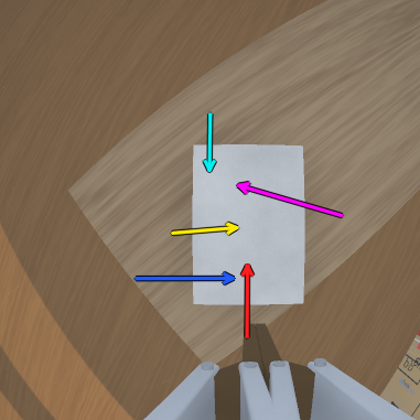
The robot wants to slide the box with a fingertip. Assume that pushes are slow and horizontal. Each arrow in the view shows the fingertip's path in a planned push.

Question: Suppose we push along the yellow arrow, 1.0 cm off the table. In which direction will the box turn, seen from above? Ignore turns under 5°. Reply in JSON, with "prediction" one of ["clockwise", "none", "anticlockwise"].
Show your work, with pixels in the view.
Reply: The push goes from (172, 233) to (236, 227).
In the view, it goes mostly right.
The center of mass is at (247, 224).
The push's line passes through the center of mass.
Pushing right, through the center of mass, slides it with almost no turn.
Answer: {"prediction": "none"}
